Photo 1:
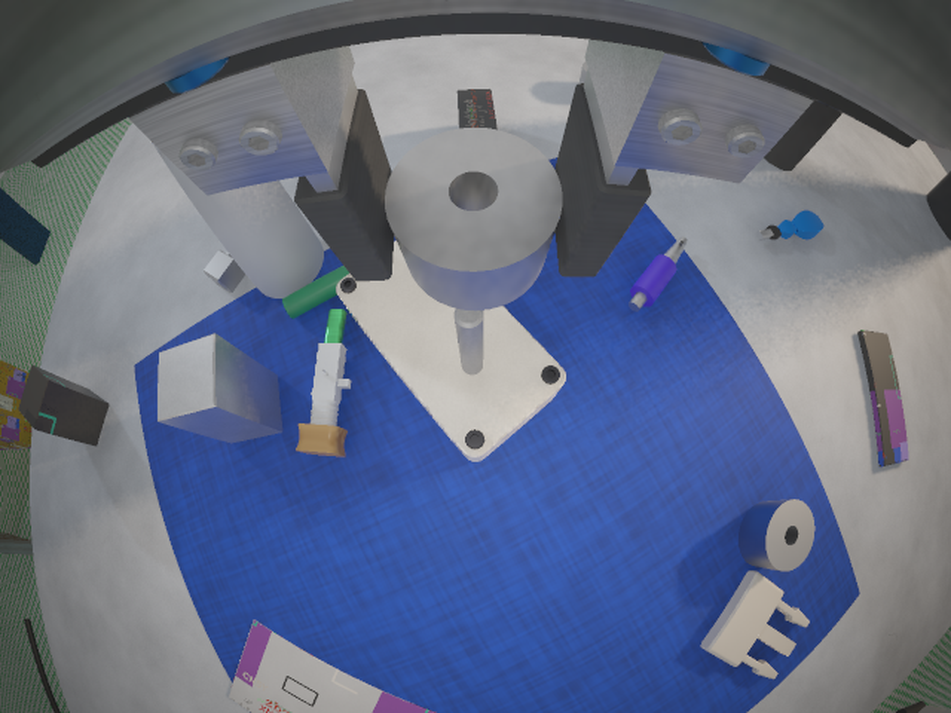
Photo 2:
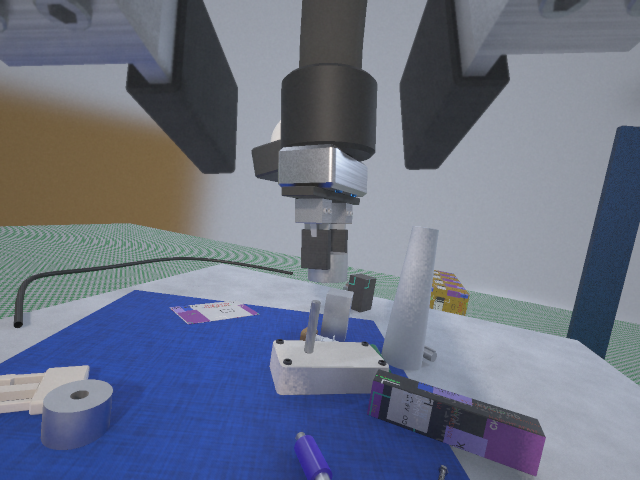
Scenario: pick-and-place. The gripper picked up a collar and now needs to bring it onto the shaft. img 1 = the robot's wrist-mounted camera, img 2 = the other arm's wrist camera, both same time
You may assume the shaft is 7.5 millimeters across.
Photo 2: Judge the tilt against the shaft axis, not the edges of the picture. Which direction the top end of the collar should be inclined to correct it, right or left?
It should be inclined to the right.
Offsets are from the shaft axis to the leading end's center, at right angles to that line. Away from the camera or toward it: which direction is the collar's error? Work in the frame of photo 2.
Toward the camera.
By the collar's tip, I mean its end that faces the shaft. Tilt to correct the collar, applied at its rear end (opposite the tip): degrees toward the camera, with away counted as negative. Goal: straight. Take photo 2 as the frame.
3°
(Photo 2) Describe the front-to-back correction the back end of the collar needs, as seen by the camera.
Leaning toward the camera
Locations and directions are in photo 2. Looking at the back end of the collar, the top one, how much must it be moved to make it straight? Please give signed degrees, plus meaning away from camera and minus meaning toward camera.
-3°
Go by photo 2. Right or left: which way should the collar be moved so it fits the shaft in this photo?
left
